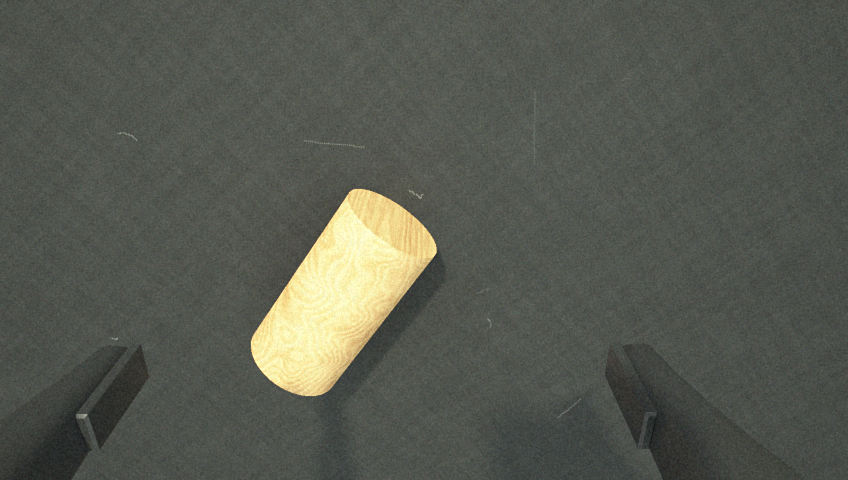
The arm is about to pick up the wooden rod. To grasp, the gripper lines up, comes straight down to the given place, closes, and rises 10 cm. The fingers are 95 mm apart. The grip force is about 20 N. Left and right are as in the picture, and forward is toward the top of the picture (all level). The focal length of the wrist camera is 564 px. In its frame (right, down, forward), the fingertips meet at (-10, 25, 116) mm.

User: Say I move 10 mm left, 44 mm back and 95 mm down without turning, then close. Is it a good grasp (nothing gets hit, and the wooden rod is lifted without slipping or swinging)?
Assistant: Yes.

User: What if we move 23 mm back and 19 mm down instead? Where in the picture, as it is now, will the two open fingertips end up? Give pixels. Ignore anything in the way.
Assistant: (199, 386) and (571, 385)

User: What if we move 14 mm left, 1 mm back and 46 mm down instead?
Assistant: (169, 260) and (508, 259)
